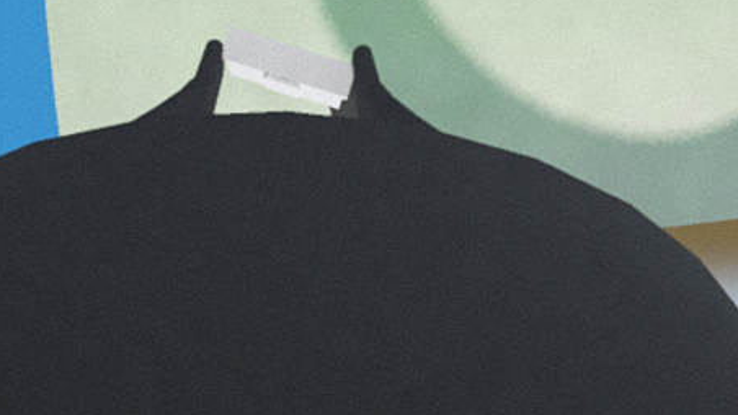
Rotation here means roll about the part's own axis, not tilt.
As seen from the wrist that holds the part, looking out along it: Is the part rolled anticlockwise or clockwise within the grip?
Clockwise

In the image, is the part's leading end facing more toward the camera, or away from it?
Away

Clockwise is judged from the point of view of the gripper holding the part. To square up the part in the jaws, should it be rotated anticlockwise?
Yes
